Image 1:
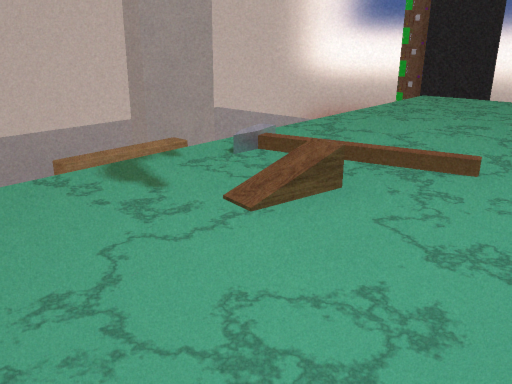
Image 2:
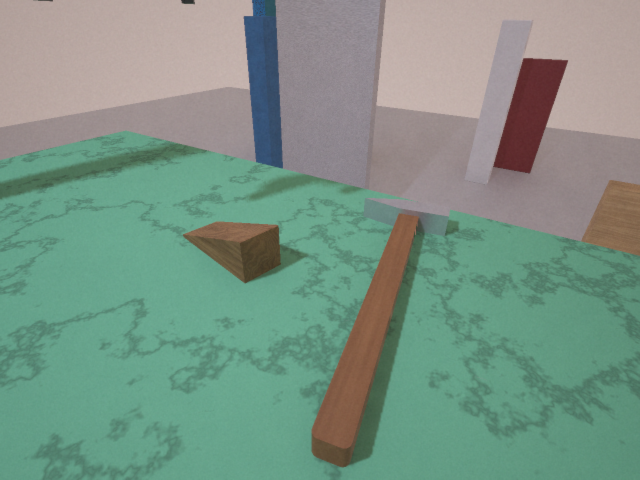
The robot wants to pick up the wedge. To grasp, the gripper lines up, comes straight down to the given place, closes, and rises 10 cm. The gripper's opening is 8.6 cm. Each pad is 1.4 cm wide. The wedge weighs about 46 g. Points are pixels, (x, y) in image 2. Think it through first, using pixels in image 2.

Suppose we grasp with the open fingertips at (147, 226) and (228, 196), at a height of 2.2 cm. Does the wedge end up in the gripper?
Way in: clear.
Between the pads: nothing. They close 1.8 cm short of it.
Answer: No.
